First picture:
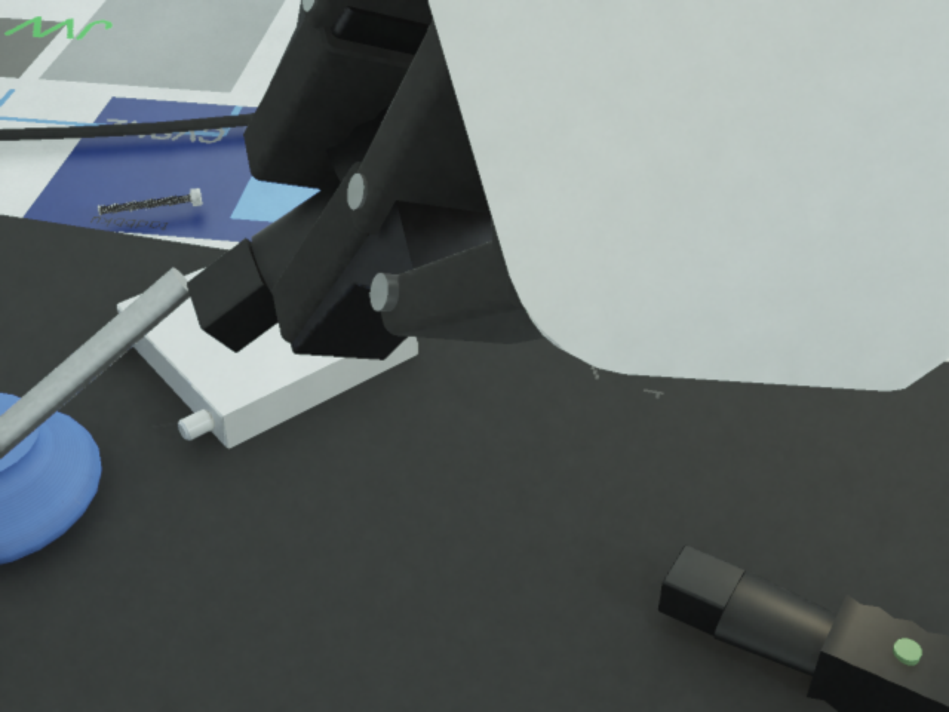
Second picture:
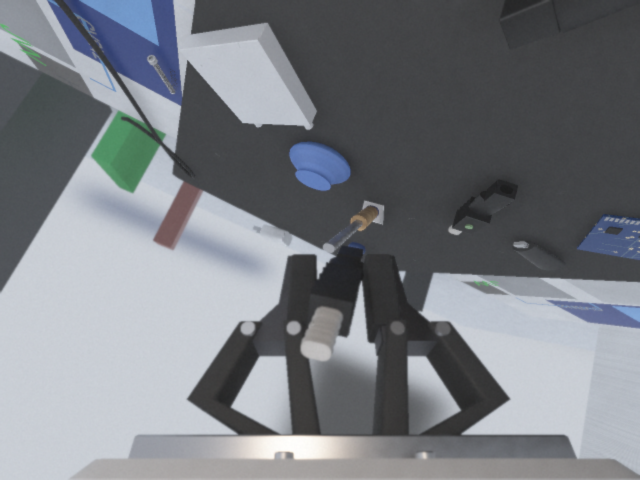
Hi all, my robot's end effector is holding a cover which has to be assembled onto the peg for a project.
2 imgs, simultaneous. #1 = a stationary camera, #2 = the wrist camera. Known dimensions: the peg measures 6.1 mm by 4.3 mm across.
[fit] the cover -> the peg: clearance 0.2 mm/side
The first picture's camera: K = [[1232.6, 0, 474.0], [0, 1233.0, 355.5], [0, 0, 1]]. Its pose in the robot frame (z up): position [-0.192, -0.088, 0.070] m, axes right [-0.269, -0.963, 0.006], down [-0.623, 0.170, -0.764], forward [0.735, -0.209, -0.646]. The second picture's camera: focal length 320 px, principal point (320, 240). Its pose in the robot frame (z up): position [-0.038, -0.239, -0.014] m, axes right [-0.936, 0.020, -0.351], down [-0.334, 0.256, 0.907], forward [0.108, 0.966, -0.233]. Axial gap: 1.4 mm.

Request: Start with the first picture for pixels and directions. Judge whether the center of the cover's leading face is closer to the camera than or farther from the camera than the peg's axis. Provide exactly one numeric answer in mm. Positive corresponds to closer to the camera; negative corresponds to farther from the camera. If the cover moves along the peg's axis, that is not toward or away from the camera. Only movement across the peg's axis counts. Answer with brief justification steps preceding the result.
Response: The first picture: leading end at (210, 318), peg at (183, 281)
The second picture: leading end at (351, 255), peg at (328, 248)
Let g be the gap along the axis, d the offset away from the first picture's camera, and s the offset downward in the first picture
s ≈ 7.2 mm
In the first picture it looks -0.7 mm out along the axis: 0.98 g + 0.22 d = -0.7
In the second picture it looks 9.6 mm across the axis (down is positive): -1.0 d + 0.02 s = 9.6
Solving: g = 1.4 mm, d = -9.5 mm
Answer: 9.5
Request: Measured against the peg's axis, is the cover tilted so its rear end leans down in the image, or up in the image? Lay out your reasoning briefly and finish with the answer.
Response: Leading end at (210, 318)
10 mm back along its center line: (260, 281)
If it were straight, that would be at (259, 276)
The difference has a component of 3.9 px down in the image
At about 6.63 px/mm, that's 3.9 / 6.63 = 0.6 mm
Its rear end leans asin(0.6 / 10) = 3° that way, so its leading end points up in the image
Answer: Down
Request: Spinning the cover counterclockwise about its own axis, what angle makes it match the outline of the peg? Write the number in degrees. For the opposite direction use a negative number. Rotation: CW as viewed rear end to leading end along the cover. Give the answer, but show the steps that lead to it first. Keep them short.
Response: Across its leading end, its midline runs from (191, 305) to (228, 331)
Matched to the peg, that would run from (191, 303) to (229, 333)
So it's rolled about 5° counterclockwise
Answer: -5
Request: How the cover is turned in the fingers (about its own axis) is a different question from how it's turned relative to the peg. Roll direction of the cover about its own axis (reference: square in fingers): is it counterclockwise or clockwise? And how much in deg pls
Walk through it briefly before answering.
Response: Across its leading end, its midline runs from (191, 305) to (228, 331)
Square in the fingers, that would run from (192, 307) to (228, 329)
So it's rolled about 7° clockwise
Answer: 7° clockwise
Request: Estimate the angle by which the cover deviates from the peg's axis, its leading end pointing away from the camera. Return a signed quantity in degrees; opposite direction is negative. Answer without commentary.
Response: 7
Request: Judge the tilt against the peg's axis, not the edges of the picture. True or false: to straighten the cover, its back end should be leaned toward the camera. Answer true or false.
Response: false
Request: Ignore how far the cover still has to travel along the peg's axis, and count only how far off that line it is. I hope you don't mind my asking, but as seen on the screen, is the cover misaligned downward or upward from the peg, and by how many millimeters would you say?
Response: Downward, 7.2 mm
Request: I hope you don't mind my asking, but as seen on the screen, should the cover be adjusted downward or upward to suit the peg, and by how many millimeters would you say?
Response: Upward, 7.2 mm
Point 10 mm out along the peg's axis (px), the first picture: (229, 240)
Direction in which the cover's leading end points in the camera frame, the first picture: [-0.80, 0.57, 0.18]
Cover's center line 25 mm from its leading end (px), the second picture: (343, 276)
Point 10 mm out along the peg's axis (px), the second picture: (322, 253)
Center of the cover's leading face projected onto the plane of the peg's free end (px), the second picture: (351, 254)
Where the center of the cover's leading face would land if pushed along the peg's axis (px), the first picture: (204, 324)
